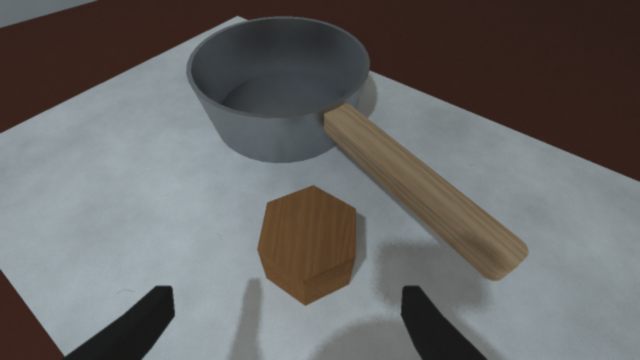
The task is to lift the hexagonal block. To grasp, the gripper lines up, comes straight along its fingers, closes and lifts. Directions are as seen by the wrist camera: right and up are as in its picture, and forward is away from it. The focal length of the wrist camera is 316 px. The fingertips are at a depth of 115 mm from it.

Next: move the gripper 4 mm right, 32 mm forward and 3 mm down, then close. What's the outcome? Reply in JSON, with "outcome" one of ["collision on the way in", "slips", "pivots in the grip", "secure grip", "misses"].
{"outcome": "misses"}

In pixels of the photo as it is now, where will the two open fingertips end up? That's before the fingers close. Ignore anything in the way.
(214, 280) and (392, 281)

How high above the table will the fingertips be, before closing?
46 mm
